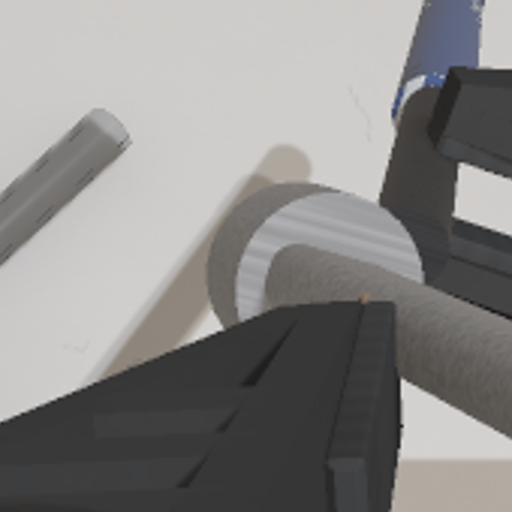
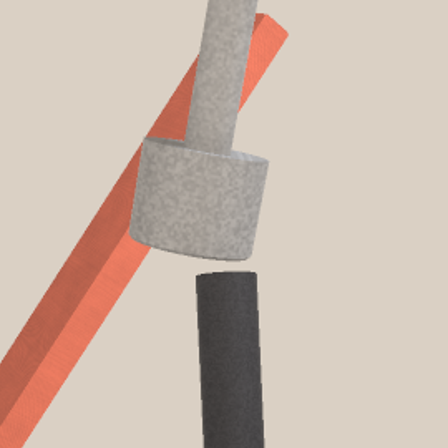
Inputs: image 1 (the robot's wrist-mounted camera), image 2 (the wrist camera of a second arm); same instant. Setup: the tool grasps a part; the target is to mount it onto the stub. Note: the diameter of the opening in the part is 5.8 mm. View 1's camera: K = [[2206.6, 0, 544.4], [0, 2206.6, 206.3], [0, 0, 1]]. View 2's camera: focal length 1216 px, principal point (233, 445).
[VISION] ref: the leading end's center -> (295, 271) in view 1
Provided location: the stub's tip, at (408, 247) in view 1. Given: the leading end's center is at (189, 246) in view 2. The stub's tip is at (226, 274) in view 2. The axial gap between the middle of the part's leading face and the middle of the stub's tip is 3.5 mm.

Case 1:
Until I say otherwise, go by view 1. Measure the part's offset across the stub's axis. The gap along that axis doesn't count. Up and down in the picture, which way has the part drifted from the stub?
Down

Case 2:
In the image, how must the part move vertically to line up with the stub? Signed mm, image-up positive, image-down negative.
+0.8 mm

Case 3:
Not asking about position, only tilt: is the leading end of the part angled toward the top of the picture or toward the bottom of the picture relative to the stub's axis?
Down
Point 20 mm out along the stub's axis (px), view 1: (393, 327)
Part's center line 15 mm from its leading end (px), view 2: (217, 86)
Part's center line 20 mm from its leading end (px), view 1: (378, 311)
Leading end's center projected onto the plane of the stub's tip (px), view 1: (300, 259)
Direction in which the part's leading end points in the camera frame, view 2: [-0.18, 0.94, 0.30]
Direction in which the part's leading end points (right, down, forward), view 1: [-0.34, -0.09, 0.94]
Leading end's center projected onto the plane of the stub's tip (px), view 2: (191, 283)

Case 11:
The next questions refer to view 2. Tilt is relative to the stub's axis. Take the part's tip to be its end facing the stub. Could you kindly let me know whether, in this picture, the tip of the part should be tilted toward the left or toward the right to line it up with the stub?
The tip should be tilted toward the right.

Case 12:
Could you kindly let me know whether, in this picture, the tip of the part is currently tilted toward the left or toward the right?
The tip is tilted toward the left.
